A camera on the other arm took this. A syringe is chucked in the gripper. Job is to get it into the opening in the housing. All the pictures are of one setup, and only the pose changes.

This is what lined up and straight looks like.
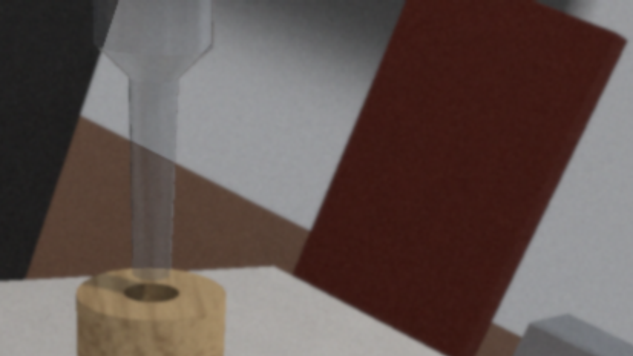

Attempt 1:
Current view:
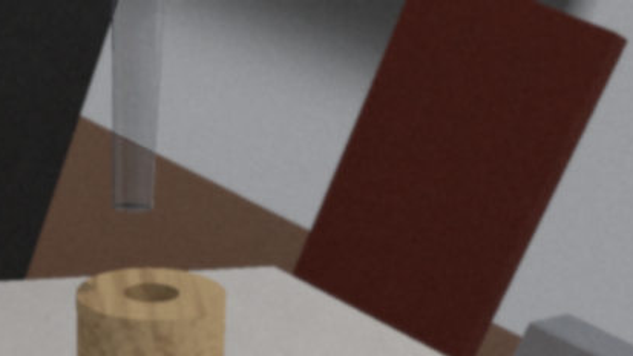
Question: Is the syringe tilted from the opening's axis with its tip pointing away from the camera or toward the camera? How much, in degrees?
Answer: Toward, 2°

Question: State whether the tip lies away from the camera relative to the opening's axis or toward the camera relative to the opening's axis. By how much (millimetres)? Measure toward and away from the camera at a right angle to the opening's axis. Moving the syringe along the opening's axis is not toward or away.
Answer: Toward, 3 mm
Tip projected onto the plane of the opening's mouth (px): (132, 301)
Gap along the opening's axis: 10 mm

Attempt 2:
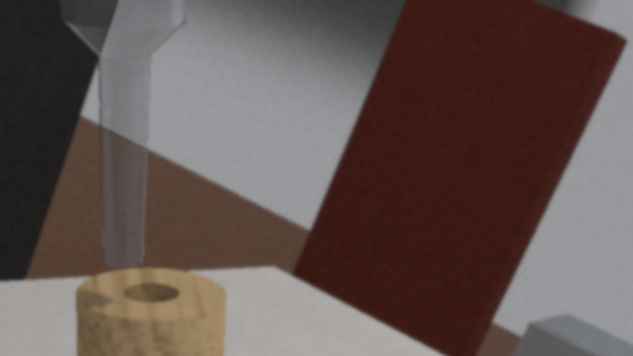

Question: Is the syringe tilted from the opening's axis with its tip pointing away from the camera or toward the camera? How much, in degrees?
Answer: 0°

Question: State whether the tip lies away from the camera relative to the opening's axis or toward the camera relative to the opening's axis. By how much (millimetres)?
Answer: Toward, 4 mm
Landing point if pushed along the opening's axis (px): (123, 307)
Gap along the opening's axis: 5 mm

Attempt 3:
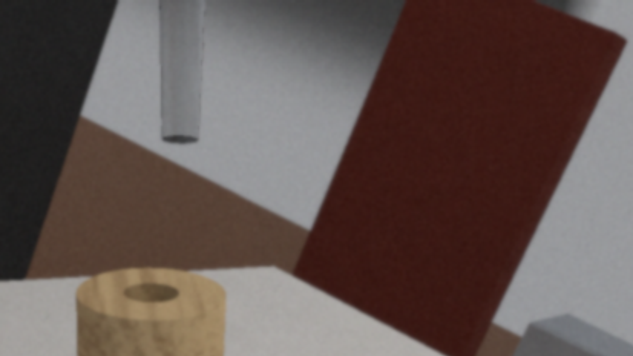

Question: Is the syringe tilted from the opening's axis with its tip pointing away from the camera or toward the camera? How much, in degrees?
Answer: 0°

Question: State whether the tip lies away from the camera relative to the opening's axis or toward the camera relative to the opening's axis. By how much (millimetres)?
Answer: Away, 6 mm
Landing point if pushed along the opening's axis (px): (177, 272)
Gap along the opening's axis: 14 mm

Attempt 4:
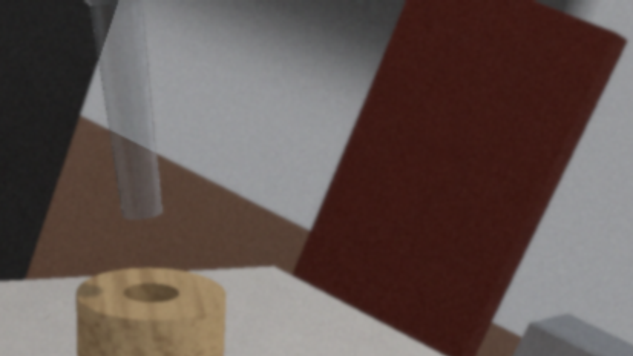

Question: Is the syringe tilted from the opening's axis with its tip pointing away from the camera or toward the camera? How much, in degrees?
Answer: Toward, 1°

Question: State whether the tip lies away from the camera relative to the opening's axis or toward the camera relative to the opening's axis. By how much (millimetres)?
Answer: Toward, 4 mm
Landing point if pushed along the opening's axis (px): (141, 304)
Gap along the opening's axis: 9 mm

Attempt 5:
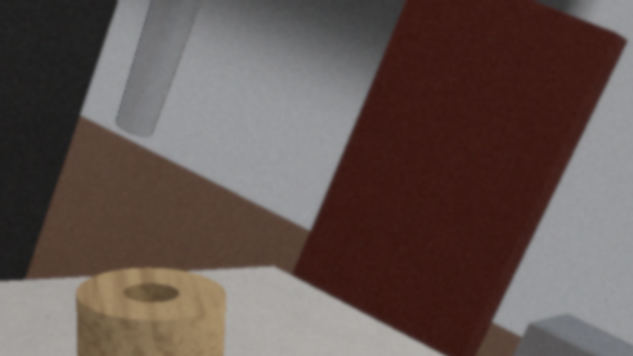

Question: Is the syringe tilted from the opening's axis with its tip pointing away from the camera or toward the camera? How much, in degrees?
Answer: Away, 10°

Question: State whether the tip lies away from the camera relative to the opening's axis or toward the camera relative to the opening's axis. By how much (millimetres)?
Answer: Away, 1 mm
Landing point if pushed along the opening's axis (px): (133, 287)
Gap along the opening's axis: 16 mm

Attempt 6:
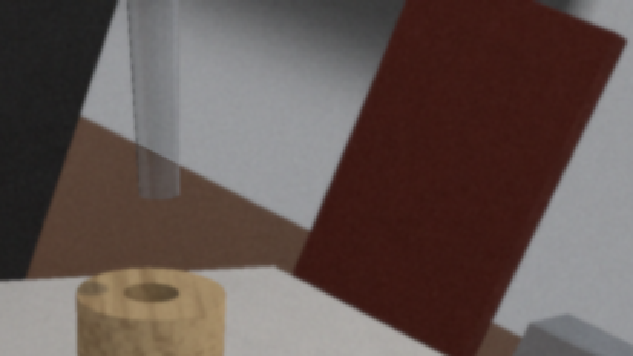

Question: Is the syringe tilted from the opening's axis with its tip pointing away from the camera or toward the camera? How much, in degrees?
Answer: Toward, 1°

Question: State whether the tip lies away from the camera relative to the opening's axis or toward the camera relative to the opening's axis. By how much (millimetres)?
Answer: Toward, 4 mm
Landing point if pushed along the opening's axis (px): (157, 305)
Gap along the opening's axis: 11 mm

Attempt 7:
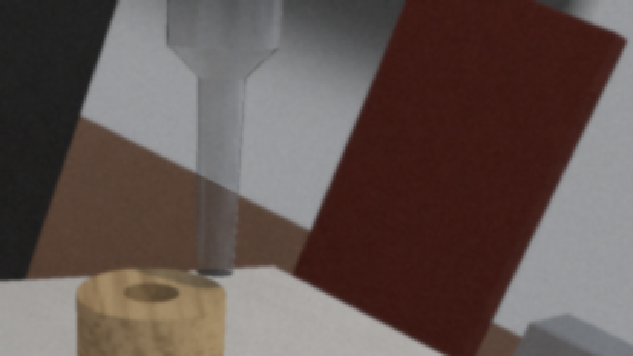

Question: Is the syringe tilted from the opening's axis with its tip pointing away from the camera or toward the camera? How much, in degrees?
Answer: Toward, 6°

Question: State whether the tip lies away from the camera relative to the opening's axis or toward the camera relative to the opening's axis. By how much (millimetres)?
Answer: Away, 3 mm
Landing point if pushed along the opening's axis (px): (214, 284)
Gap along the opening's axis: 1 mm
